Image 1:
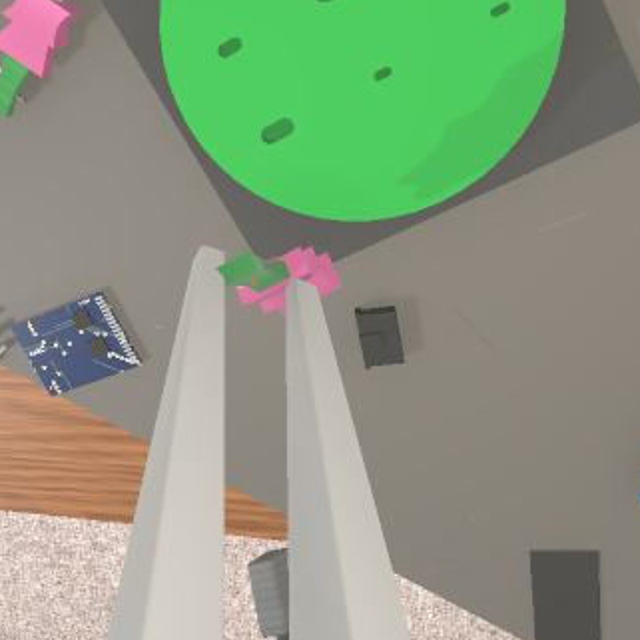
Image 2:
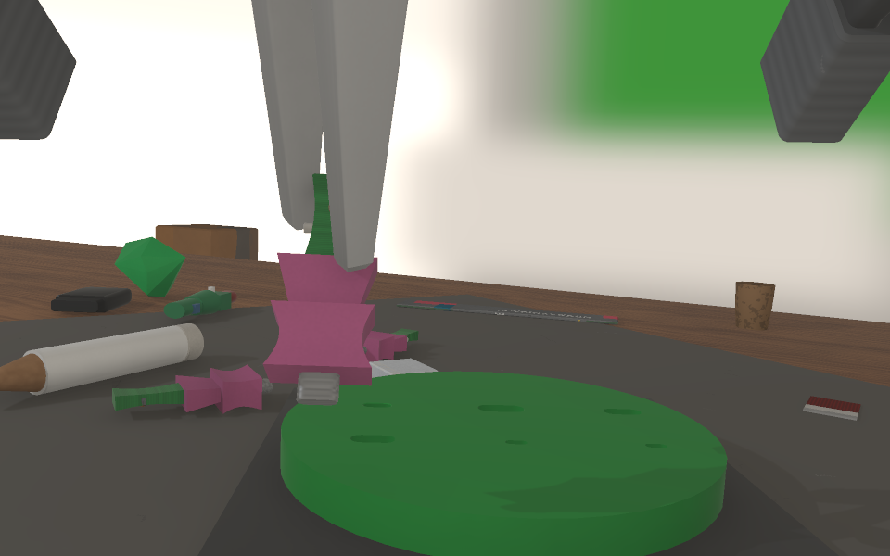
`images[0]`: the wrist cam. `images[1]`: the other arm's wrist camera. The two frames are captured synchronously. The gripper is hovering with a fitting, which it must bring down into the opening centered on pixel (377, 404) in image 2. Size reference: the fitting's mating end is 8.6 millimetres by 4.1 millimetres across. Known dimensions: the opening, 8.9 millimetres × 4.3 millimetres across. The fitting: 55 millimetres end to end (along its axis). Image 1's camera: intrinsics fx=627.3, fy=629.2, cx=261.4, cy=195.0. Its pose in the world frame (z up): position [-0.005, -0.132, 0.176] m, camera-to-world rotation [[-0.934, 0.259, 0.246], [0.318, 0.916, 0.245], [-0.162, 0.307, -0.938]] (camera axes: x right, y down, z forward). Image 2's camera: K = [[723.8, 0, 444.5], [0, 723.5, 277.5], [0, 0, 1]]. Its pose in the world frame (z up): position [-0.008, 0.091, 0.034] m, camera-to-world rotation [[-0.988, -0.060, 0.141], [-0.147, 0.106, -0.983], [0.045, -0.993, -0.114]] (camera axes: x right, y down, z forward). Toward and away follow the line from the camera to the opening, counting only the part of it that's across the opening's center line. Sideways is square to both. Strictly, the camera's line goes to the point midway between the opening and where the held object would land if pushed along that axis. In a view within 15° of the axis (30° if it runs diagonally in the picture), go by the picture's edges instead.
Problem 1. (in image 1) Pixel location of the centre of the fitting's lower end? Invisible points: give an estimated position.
(310, 285)
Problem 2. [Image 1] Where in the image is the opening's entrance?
(229, 47)
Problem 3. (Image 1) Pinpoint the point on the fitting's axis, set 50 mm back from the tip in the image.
(243, 270)
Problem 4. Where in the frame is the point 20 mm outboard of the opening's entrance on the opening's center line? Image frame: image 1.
(216, 53)
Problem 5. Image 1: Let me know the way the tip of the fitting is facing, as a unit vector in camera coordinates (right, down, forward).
[0.41, 0.20, 0.89]
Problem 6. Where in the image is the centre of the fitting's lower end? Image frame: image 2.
(317, 402)
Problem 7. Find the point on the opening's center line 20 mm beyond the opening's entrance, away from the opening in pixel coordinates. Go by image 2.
(379, 343)
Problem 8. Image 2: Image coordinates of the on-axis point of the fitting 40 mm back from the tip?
(330, 234)
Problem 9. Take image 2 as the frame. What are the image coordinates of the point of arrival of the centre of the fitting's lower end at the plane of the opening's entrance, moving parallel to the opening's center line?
(314, 512)
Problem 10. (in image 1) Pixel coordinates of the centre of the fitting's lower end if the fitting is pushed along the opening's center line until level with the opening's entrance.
(316, 256)
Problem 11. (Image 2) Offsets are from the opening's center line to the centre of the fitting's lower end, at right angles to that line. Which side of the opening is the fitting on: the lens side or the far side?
the lens side
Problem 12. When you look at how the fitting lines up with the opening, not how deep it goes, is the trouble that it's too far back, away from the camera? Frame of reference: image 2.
No
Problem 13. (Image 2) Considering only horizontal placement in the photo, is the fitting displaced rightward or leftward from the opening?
It's displaced leftward.
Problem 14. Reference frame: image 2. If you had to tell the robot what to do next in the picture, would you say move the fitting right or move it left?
I'd say move it right.
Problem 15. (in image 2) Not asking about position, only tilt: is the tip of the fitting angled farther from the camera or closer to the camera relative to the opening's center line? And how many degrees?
closer, 32.9 deg
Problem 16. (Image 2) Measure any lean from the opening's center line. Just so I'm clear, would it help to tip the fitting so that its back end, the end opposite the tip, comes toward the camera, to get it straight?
Yes
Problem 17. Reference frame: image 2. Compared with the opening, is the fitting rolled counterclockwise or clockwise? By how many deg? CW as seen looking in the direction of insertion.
counterclockwise, 1.7 deg
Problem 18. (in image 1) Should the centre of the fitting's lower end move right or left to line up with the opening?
left
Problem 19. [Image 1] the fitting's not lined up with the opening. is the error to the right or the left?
to the right
